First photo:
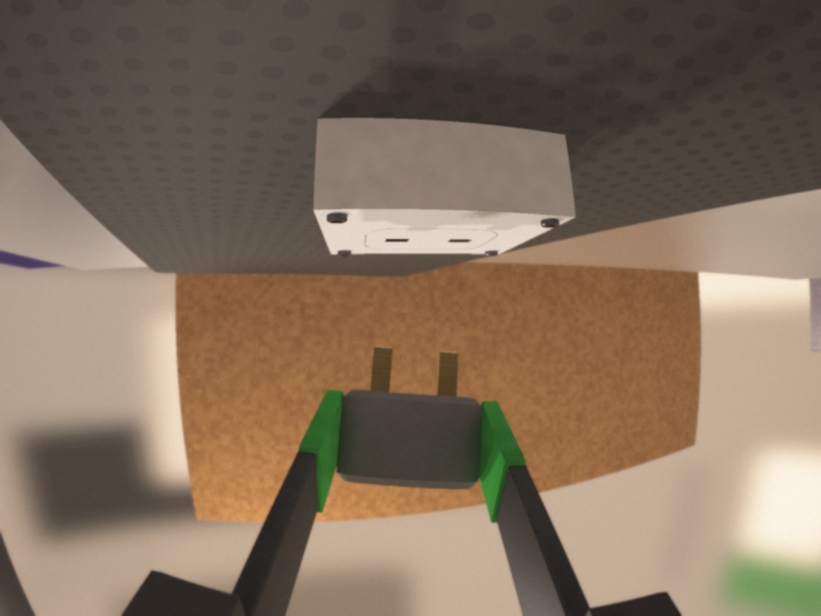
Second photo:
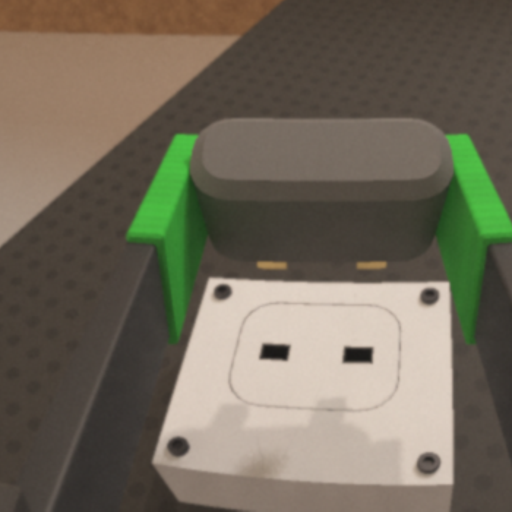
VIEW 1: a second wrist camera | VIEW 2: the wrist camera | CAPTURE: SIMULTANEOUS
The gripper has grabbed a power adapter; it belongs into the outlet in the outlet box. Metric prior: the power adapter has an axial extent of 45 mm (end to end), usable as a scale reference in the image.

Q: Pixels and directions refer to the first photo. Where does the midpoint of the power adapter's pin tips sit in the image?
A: (416,350)

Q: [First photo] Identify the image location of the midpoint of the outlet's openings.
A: (428,240)

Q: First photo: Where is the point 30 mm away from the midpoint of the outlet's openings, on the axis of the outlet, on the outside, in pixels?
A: (431,327)

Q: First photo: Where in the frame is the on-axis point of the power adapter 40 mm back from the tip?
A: (408,469)

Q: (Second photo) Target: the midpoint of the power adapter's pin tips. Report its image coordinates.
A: (321,261)

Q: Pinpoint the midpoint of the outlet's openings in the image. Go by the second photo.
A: (316,353)

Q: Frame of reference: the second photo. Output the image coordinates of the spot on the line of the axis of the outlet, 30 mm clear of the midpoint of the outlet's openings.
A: (302,283)

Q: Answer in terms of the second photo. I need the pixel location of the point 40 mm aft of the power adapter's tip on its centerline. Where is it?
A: (321,167)

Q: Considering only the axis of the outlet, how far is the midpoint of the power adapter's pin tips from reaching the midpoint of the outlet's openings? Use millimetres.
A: 37 mm

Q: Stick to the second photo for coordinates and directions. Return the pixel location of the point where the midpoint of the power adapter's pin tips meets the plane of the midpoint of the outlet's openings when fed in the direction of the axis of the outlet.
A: (336,352)

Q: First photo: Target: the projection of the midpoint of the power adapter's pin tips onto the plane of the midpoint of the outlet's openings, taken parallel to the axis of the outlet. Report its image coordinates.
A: (413,240)

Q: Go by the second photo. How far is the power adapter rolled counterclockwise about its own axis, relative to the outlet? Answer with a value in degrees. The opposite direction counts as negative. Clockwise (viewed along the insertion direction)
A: 6

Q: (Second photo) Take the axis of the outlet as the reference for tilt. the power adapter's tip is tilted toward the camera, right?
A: no

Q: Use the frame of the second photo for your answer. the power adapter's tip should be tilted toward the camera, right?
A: yes

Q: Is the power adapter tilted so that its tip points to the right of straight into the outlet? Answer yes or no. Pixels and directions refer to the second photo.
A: no

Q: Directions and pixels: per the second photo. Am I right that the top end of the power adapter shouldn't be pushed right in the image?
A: Yes

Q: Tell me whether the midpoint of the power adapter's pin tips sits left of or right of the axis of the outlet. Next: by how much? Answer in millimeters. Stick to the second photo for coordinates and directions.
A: Right, 5 mm

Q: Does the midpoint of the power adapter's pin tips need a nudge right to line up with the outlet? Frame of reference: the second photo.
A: No

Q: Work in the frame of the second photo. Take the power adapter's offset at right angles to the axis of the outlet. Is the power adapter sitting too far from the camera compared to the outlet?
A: No

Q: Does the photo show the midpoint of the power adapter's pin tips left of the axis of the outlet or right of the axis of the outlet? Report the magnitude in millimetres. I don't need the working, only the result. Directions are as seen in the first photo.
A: Left, 5 mm

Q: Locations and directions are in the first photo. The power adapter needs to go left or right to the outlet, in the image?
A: Right

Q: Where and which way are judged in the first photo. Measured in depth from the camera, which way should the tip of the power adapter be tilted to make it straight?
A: Toward the camera

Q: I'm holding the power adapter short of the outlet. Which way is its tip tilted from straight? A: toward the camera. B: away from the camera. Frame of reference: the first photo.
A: B
